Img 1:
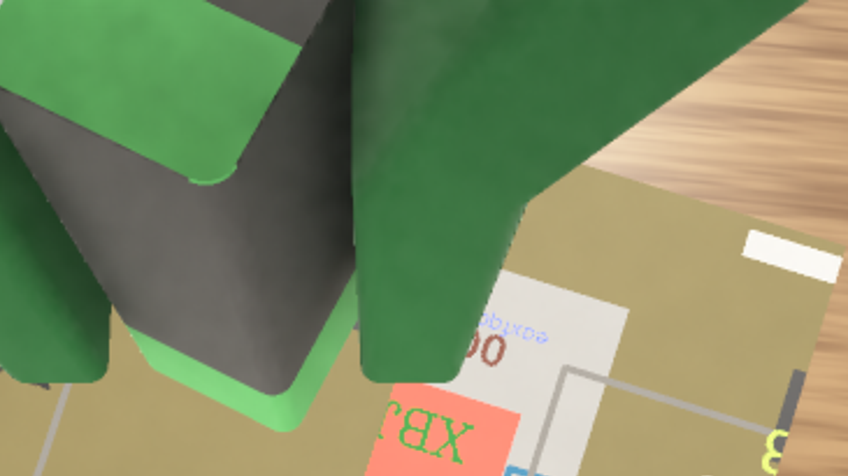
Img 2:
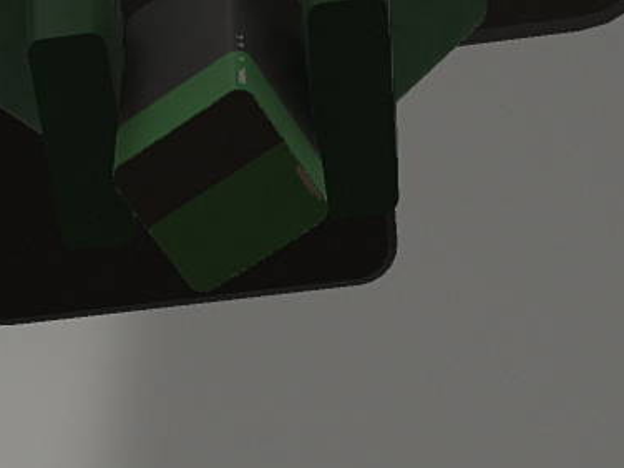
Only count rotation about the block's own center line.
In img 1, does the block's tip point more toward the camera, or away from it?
Away
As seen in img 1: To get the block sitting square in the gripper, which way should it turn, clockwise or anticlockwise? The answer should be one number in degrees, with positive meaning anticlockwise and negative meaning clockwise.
27
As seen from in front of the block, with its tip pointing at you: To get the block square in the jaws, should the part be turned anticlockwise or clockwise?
Clockwise
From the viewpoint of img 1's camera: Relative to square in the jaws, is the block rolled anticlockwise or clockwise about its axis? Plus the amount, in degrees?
Clockwise, 27°
